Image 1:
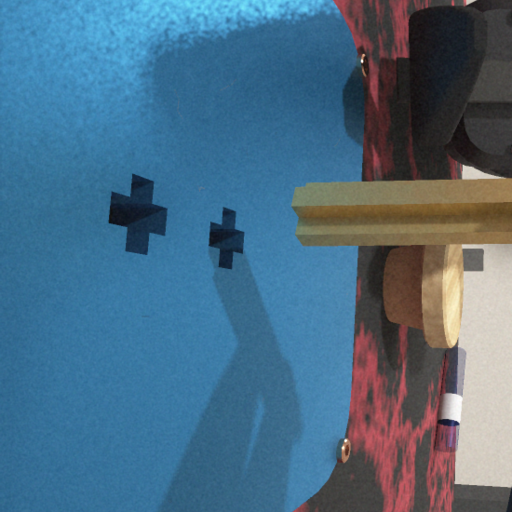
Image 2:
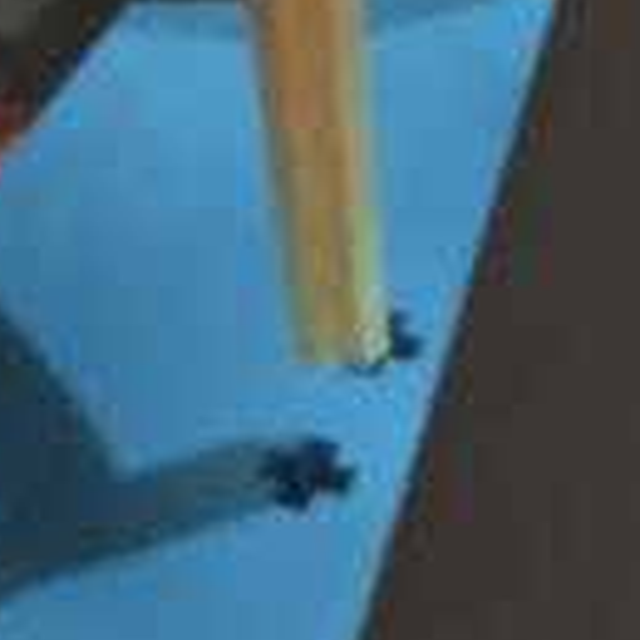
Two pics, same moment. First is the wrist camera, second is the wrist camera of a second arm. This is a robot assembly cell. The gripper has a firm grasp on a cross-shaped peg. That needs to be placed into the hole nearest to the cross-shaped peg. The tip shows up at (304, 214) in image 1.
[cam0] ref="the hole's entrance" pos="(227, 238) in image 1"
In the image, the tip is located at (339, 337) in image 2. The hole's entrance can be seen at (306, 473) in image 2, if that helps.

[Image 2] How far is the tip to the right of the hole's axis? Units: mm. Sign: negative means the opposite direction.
4.0

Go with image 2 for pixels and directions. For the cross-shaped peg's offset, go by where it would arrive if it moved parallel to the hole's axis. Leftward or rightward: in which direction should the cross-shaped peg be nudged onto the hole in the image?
Leftward

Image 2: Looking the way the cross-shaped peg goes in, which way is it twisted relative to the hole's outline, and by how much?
Clockwise, 22°

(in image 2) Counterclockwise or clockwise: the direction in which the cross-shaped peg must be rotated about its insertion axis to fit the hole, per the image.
counterclockwise

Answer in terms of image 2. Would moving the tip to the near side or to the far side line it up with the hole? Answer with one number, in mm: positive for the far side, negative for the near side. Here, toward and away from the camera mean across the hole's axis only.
-2.1

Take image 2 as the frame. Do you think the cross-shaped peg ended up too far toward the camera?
No

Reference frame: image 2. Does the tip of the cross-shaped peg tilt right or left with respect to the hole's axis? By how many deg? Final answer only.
left, 1°

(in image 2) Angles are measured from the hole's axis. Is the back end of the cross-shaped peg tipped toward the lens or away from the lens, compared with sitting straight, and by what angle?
Toward the lens, 2°

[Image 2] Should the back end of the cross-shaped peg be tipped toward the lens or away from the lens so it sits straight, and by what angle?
Away from the lens, 2°

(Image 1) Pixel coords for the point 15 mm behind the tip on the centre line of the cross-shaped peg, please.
(424, 212)

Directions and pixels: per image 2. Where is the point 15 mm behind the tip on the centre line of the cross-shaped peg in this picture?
(324, 187)

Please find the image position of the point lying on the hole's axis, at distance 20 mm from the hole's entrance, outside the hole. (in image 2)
(278, 286)

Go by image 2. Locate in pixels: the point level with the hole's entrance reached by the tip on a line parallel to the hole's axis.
(352, 447)

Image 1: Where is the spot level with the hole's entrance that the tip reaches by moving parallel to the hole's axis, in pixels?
(212, 213)

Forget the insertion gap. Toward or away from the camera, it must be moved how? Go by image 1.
Away from the camera

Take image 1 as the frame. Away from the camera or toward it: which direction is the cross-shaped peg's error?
Toward the camera.
